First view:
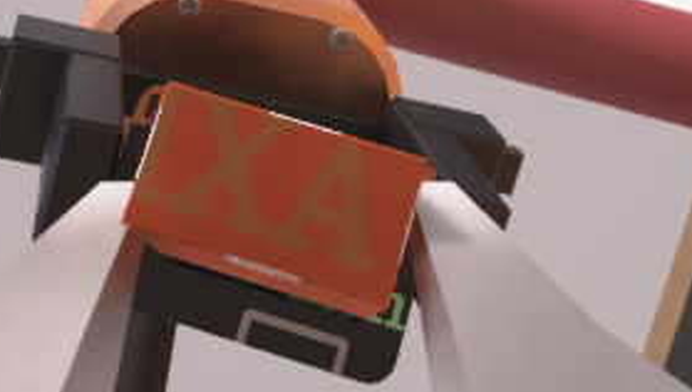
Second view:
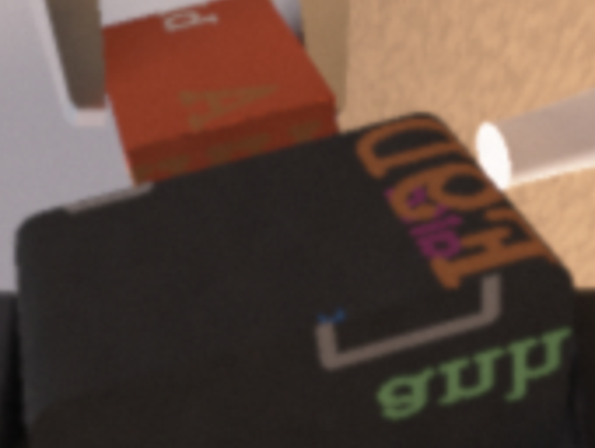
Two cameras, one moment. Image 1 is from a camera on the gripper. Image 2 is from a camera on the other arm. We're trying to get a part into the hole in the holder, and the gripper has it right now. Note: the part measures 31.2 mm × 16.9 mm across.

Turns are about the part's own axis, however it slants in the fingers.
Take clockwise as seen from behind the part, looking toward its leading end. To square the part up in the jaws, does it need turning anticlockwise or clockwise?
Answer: anticlockwise
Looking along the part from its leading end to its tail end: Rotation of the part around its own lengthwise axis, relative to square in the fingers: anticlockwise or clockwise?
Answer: anticlockwise
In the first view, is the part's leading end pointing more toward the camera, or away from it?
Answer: away
